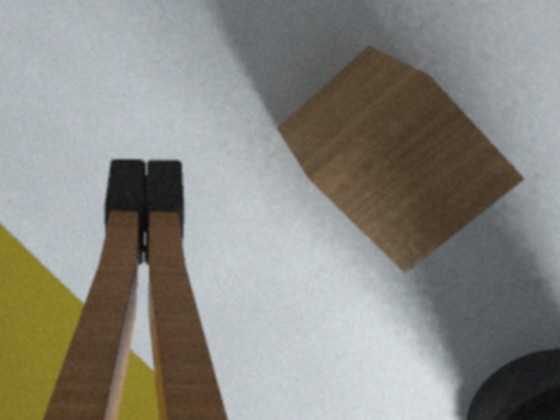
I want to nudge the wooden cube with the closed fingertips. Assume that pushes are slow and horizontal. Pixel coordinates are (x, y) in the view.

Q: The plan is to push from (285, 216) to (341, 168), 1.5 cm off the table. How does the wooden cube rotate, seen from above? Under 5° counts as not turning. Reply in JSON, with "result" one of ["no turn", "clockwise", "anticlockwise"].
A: {"result": "no turn"}
